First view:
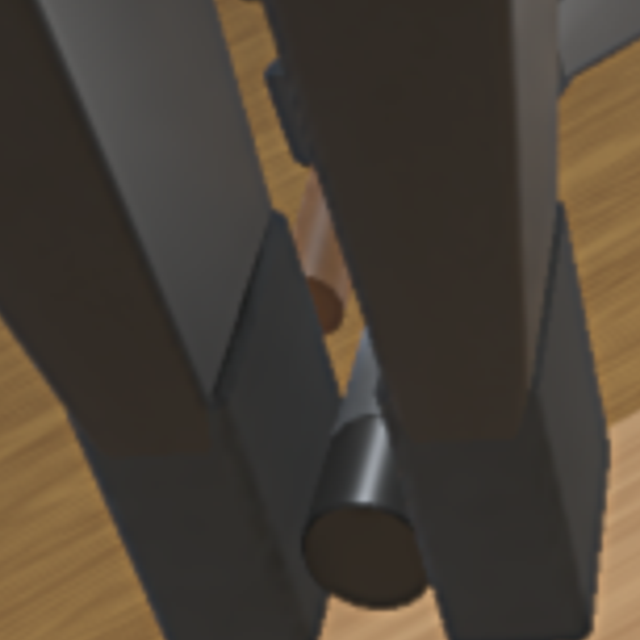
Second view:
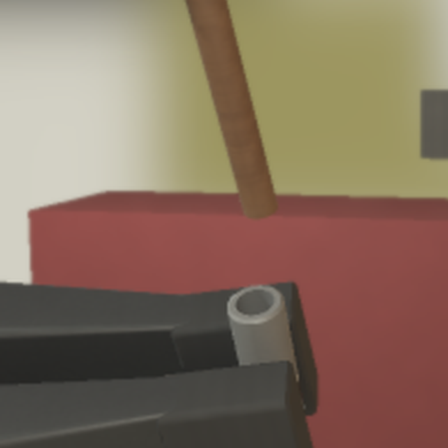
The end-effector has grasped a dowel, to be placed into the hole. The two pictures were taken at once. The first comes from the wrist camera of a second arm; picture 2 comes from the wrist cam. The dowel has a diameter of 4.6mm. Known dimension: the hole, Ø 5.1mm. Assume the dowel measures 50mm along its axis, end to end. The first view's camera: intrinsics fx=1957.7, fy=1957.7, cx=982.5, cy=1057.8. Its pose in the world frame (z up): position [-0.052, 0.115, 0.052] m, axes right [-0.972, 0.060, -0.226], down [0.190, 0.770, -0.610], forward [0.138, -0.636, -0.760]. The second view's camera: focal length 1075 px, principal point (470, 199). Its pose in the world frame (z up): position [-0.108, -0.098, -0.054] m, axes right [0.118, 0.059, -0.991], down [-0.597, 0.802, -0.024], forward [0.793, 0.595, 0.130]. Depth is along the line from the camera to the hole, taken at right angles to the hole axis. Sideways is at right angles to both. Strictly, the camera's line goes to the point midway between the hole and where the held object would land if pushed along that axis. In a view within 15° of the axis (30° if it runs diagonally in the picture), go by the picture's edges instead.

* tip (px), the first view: (309, 306)
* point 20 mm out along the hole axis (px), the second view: (229, 177)
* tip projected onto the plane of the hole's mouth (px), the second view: (270, 256)
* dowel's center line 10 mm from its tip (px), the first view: (330, 228)
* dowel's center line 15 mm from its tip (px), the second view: (235, 113)
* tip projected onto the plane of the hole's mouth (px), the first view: (288, 370)
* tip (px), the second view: (260, 208)
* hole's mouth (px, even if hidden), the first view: (423, 343)
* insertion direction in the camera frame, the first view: [0.05, 0.75, -0.65]
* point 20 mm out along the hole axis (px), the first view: (460, 200)
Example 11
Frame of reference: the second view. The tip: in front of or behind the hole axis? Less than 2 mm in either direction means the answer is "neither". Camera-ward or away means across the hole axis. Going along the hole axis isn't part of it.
behind
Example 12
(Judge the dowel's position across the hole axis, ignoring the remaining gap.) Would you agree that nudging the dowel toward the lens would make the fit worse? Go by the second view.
No
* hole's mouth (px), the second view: (255, 302)
